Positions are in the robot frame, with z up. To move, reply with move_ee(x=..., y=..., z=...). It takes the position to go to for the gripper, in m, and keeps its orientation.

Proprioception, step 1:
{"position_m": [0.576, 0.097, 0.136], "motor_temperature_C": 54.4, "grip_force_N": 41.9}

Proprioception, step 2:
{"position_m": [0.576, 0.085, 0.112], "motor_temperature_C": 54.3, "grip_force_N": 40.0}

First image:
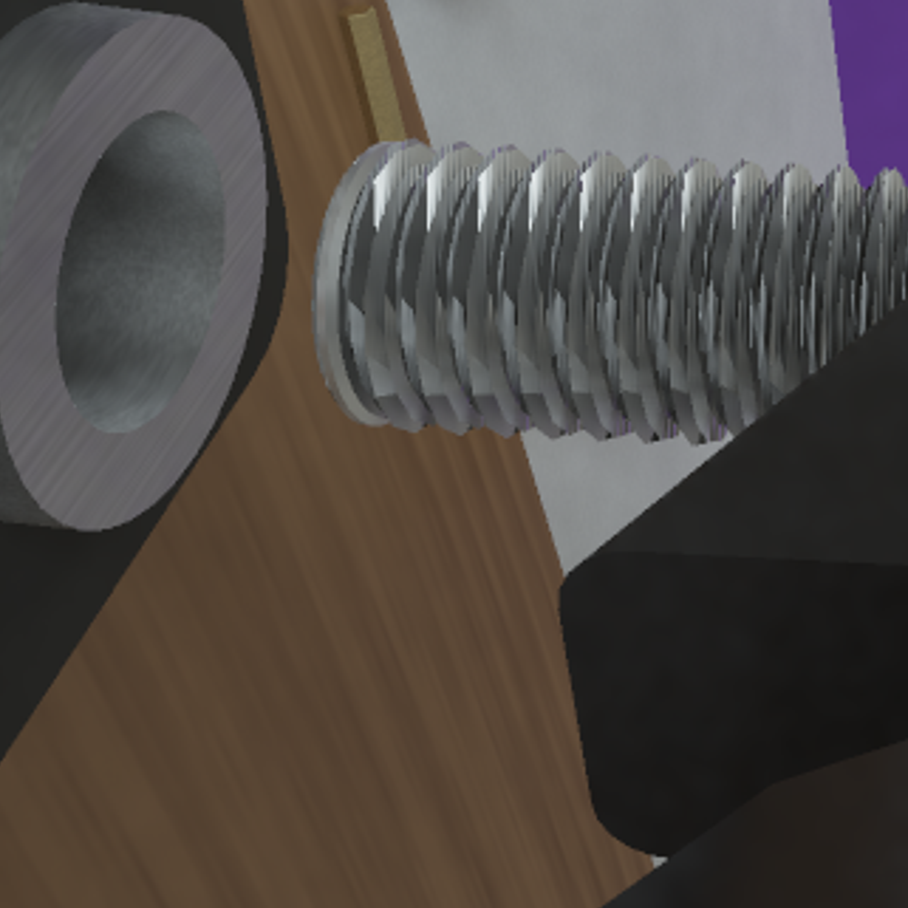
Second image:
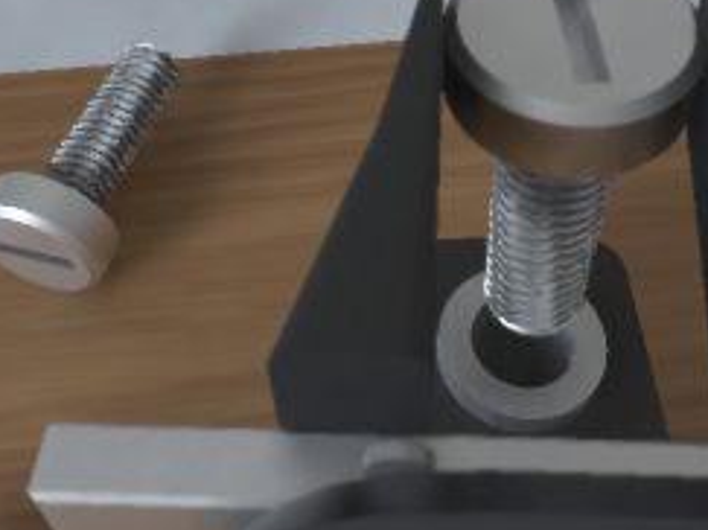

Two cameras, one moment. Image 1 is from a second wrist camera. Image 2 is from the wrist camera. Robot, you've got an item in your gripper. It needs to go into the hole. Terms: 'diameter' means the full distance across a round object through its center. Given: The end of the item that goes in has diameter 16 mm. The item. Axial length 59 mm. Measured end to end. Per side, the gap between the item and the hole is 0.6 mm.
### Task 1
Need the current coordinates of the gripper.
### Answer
[0.576, 0.085, 0.112]
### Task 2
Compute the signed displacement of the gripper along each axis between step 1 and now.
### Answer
[0.000, -0.012, -0.024]
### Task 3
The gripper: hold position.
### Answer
move_ee(x=0.576, y=0.085, z=0.112)
